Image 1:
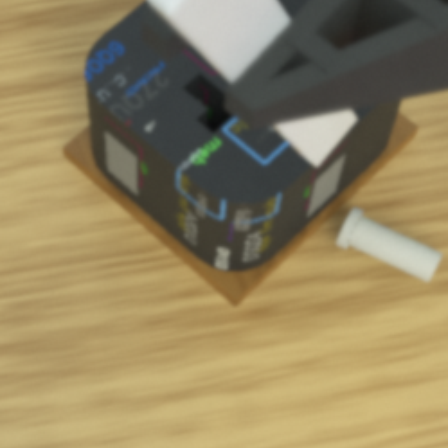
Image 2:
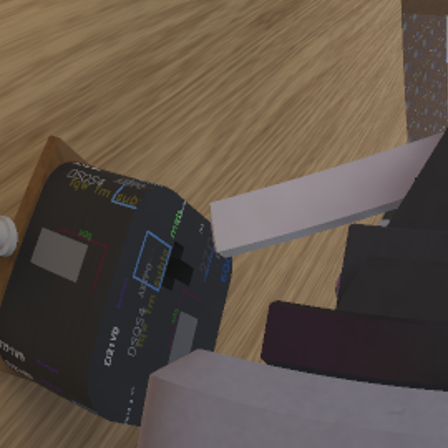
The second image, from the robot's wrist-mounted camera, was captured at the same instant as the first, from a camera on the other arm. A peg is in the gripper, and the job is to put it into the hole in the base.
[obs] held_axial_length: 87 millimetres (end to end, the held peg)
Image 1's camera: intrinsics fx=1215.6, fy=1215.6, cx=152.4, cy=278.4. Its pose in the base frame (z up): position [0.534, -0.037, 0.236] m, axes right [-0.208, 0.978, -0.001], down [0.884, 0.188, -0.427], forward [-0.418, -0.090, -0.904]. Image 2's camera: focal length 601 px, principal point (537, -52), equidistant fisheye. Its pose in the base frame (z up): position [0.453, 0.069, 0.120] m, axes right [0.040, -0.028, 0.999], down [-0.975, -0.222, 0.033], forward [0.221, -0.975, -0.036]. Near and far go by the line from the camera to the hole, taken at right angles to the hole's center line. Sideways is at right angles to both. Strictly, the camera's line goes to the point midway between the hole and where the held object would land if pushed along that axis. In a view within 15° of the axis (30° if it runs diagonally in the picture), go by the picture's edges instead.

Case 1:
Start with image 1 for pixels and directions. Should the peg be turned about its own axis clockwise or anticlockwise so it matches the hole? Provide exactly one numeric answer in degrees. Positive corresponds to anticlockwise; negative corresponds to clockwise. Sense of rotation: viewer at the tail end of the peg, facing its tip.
0

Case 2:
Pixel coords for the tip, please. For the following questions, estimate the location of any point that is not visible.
(314, 125)

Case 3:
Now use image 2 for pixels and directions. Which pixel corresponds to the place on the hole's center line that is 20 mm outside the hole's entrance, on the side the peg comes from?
(250, 289)

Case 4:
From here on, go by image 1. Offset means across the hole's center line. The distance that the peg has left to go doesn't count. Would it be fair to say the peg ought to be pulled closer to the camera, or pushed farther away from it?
pushed

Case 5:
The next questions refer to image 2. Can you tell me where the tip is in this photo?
(222, 237)

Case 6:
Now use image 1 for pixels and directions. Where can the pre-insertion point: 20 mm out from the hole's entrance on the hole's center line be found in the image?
(217, 36)

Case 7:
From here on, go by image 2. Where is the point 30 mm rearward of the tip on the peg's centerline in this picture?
(363, 196)

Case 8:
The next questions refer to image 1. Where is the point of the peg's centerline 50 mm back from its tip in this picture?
(246, 44)

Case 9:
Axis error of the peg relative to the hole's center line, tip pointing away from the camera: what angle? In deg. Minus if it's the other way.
+22

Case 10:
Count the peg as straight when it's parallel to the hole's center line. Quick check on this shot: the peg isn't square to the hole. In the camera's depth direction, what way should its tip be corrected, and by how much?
Toward the camera, 22°

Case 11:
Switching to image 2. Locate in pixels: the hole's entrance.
(180, 270)

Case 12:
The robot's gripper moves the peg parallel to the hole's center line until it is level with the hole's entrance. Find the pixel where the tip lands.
(126, 211)

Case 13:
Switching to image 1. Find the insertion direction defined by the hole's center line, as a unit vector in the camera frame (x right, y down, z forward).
[0.00, 0.43, 0.90]

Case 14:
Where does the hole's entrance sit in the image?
(212, 98)

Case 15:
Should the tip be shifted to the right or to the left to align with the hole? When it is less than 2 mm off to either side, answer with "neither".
left

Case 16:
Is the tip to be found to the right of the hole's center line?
yes

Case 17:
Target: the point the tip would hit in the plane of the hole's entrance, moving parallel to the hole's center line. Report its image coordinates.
(299, 196)

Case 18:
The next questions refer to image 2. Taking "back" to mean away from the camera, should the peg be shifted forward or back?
back
